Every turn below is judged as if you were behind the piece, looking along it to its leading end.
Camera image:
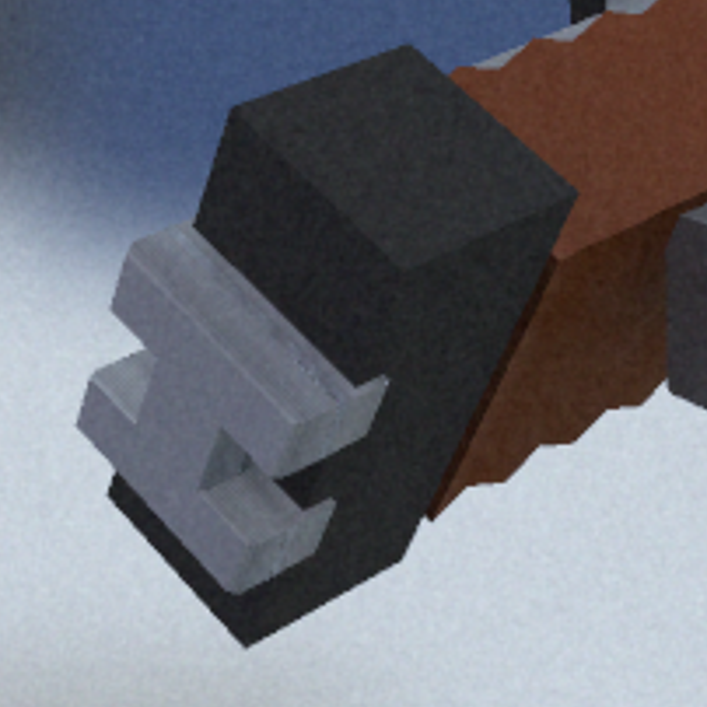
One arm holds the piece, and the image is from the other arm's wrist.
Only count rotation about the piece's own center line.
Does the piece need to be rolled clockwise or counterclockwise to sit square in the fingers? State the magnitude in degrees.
26 deg clockwise
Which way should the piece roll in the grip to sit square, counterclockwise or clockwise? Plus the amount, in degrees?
26 deg clockwise
